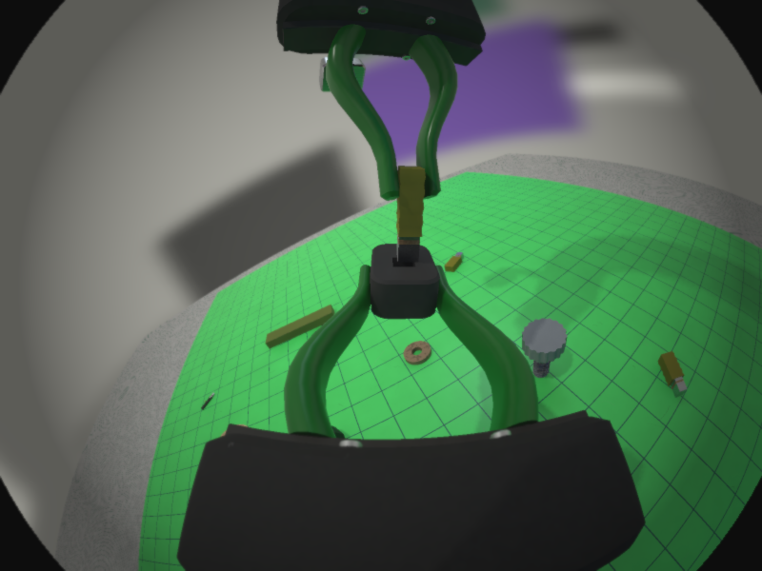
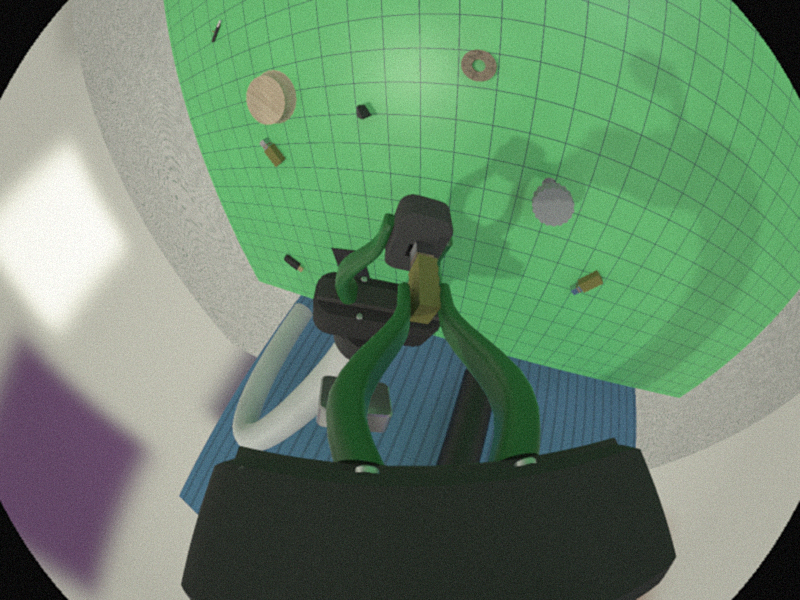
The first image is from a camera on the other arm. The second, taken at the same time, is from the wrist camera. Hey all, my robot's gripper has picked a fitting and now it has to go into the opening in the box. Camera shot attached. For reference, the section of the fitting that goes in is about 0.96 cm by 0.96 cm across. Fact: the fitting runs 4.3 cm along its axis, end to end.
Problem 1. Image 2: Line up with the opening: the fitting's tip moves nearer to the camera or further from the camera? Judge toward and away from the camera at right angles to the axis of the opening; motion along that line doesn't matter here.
Further
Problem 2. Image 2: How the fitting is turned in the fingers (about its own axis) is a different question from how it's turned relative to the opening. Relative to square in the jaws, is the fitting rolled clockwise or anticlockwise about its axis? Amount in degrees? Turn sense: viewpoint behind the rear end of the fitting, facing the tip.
16° clockwise
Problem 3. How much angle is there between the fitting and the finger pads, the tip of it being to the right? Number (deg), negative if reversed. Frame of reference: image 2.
0
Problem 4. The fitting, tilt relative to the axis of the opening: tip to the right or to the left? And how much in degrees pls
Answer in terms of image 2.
0°
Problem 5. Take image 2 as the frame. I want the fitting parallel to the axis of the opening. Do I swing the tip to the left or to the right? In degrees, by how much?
0°
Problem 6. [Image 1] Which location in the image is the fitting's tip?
(407, 258)
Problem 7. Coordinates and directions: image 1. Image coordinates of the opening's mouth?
(403, 262)
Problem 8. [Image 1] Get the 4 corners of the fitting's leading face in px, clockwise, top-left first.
(397, 254), (415, 254), (417, 262), (398, 262)
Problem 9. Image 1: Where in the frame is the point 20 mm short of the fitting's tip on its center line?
(408, 217)
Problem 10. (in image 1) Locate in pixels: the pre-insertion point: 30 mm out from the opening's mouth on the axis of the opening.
(405, 198)
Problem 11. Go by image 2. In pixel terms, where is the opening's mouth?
(415, 251)
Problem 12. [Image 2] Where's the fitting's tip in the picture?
(421, 247)
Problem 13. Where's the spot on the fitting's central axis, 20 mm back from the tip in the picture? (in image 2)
(422, 275)
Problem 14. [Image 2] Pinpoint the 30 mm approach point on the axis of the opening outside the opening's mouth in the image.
(416, 295)
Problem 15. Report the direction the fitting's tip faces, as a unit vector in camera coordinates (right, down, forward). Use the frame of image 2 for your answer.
[0.02, -0.83, 0.56]
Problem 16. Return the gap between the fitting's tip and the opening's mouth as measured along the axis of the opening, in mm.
0
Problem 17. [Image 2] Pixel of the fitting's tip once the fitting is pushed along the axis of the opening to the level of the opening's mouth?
(421, 247)
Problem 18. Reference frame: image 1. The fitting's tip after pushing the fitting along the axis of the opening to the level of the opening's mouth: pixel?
(407, 258)
